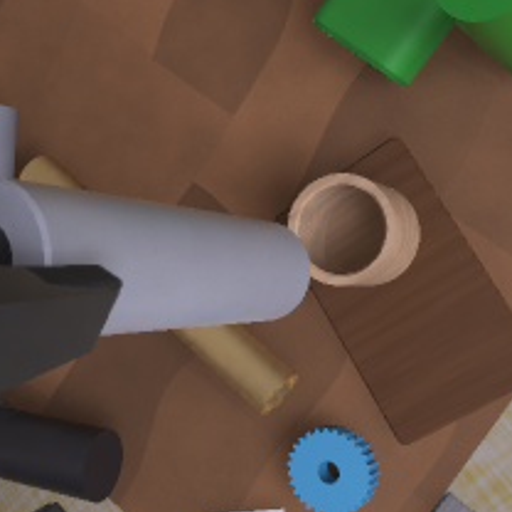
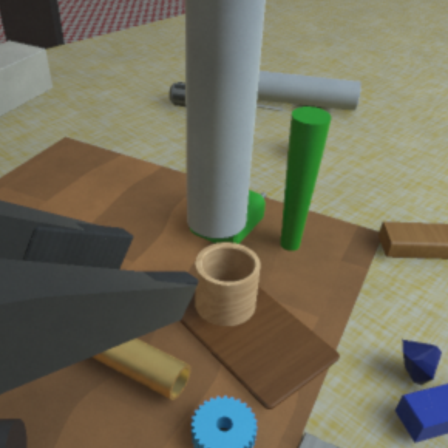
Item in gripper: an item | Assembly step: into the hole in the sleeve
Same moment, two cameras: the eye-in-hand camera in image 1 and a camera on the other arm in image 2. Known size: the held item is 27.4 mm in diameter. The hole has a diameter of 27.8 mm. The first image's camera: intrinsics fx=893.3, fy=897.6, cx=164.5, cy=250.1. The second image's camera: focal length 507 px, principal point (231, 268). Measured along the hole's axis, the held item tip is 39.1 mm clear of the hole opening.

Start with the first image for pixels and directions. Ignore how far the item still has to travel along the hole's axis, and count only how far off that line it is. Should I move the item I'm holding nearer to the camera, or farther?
I should move it nearer.

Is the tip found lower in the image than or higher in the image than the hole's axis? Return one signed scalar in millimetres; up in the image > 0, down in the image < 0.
-14

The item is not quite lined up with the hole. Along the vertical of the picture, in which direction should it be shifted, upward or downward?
Upward
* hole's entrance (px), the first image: (339, 229)
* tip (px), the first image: (263, 270)
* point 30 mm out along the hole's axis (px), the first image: (306, 223)
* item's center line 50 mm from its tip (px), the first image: (177, 267)
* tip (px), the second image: (216, 219)
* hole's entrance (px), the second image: (228, 263)
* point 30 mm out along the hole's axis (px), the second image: (230, 217)
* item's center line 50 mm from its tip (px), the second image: (220, 117)
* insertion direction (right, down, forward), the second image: [-0.05, 0.74, 0.67]
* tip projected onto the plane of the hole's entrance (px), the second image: (213, 281)
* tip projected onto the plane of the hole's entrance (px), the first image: (311, 272)
